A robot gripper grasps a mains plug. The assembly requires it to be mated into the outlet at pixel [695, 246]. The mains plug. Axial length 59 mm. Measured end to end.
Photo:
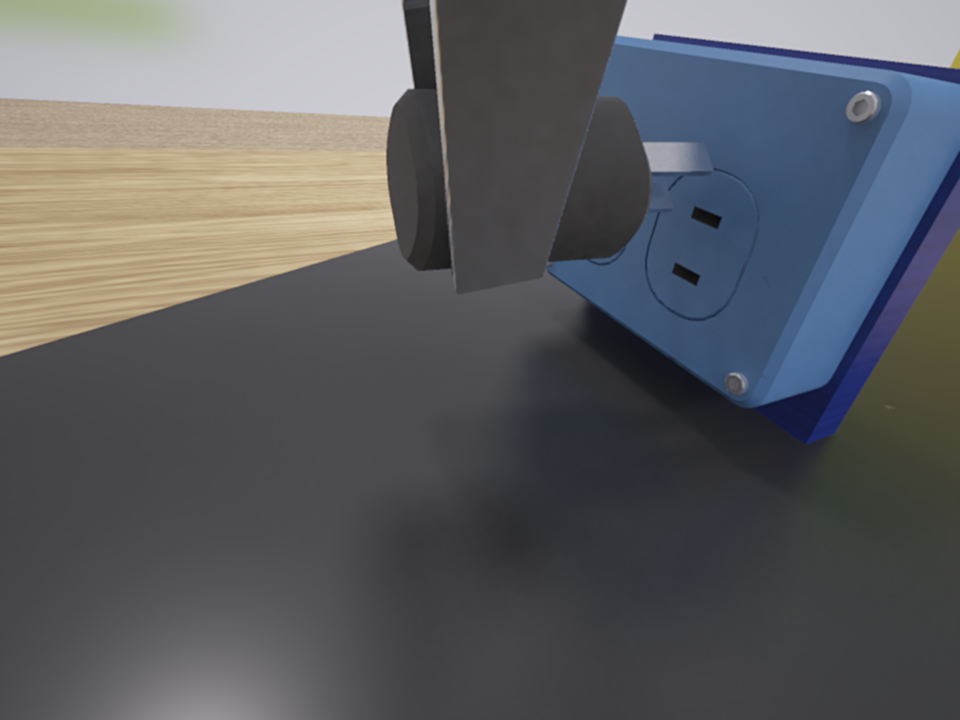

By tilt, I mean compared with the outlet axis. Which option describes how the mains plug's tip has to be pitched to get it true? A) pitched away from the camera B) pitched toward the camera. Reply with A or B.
A
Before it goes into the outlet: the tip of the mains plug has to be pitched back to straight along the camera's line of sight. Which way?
Away from the lens
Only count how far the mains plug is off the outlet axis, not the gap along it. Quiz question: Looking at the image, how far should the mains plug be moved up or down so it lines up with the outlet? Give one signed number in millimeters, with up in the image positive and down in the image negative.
-13.6 mm
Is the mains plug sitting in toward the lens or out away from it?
in
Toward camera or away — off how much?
0.7 mm toward the camera.
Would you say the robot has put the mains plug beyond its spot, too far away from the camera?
No
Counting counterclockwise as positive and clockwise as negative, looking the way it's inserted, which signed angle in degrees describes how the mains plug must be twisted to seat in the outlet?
40°
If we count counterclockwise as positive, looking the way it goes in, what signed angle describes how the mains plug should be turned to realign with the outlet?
40°
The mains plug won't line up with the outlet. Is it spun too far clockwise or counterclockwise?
It's spun 40° too far clockwise.
